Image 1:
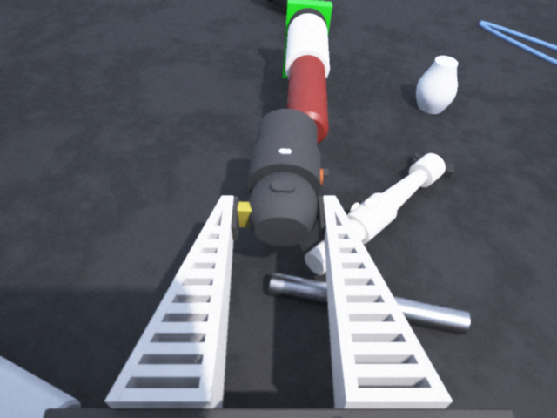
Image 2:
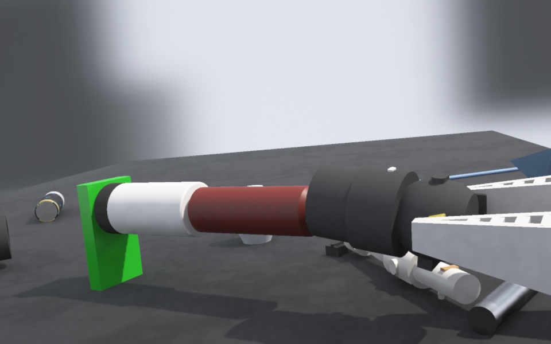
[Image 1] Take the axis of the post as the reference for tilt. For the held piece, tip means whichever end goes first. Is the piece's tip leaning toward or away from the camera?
It's leaning toward the camera.
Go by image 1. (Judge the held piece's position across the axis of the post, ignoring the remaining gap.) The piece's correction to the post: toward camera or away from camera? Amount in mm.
Away from camera, 6.4 mm.
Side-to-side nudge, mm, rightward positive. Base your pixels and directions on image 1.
8.6 mm
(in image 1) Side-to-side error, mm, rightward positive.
-8.6 mm
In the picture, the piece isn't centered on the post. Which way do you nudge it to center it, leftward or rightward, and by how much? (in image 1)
Rightward, 8.6 mm
